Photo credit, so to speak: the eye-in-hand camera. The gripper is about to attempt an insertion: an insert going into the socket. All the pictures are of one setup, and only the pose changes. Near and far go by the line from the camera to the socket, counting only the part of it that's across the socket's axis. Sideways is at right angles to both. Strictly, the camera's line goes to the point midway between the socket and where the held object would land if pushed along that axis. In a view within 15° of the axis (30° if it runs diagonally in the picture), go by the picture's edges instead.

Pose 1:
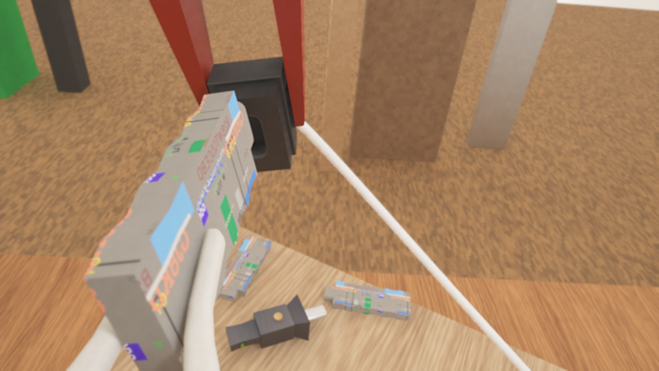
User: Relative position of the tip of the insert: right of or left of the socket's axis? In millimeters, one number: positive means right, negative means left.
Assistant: -5.2
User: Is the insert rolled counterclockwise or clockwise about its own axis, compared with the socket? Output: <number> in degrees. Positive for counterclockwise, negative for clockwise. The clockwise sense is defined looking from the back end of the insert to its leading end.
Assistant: 3
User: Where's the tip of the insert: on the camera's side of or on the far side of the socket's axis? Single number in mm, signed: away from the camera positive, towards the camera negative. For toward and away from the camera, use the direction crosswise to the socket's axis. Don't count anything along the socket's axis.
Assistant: -9.6
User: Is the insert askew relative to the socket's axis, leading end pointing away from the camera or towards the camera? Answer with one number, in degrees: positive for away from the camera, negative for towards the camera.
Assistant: 8

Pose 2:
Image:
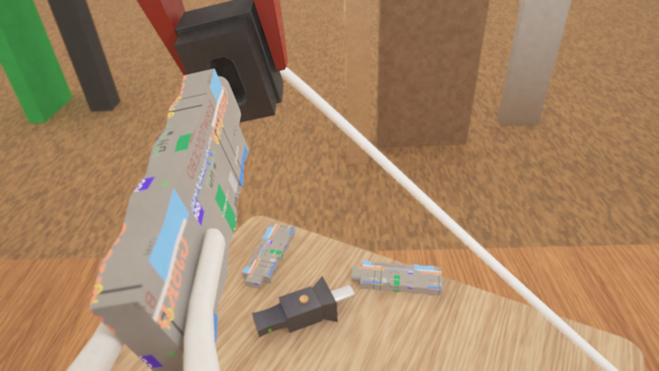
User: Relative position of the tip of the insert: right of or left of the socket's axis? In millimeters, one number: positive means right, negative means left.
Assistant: 0.0
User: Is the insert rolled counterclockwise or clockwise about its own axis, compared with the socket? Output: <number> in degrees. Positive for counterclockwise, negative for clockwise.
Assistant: 0
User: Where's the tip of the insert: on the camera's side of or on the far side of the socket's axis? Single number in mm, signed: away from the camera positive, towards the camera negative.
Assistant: 0.0
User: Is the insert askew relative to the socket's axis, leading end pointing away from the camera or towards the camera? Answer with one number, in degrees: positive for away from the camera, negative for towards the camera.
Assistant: 0

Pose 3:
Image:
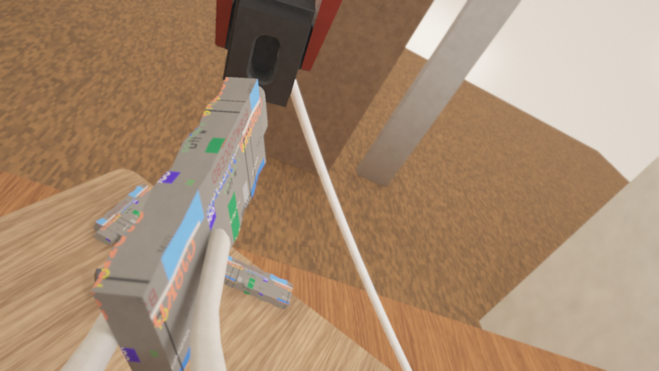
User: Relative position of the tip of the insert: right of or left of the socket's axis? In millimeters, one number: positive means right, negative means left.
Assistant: -0.5
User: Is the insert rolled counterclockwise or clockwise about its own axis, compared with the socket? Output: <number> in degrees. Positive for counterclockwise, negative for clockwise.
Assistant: 17
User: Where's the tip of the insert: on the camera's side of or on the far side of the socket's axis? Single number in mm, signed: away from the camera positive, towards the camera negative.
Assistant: 6.8
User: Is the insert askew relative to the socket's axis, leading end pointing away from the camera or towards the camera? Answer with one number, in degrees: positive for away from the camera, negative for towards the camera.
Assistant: 1

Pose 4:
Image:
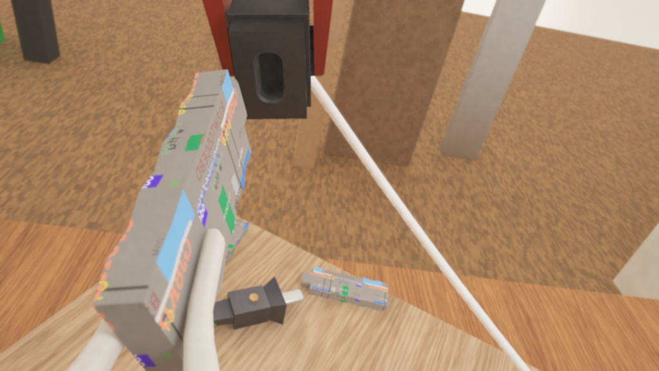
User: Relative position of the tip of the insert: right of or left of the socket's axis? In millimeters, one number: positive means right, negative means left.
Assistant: -10.7
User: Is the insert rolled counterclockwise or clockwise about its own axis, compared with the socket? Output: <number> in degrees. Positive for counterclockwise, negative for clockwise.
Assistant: 7
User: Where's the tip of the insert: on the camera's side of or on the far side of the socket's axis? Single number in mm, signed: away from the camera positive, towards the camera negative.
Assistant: 5.0

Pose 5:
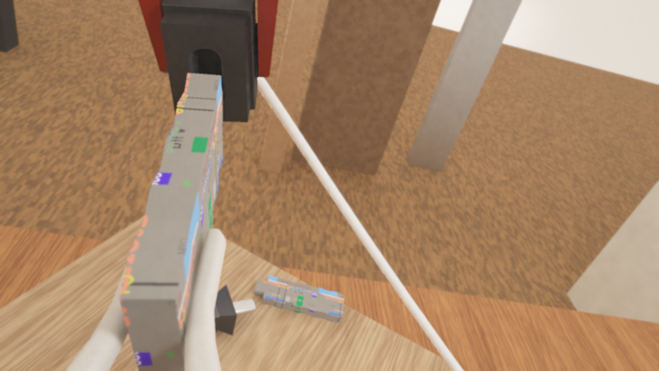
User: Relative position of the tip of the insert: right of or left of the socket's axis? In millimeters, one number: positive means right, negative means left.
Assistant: 2.7
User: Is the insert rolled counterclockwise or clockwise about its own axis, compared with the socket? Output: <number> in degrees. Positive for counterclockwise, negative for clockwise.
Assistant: -3
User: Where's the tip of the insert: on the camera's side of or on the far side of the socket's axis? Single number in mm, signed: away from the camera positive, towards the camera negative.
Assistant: 8.2
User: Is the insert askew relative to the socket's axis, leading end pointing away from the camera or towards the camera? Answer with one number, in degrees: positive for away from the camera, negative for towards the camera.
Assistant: 1
